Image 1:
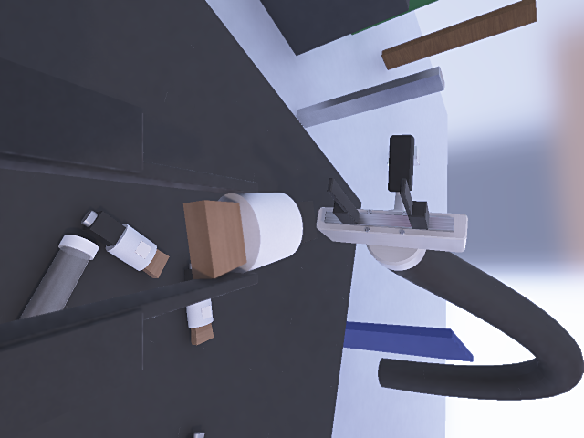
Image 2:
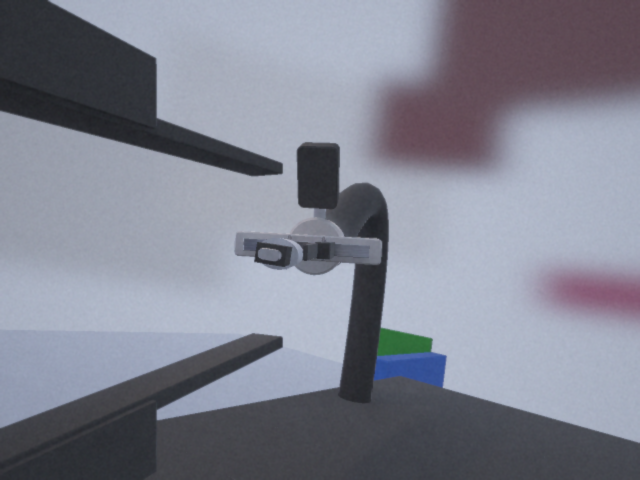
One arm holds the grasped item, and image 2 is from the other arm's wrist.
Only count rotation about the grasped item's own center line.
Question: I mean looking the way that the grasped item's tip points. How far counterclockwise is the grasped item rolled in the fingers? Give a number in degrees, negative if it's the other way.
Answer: 5.8
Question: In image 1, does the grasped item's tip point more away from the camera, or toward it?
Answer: Away
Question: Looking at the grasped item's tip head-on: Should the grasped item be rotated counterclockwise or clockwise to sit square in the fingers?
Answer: Counterclockwise
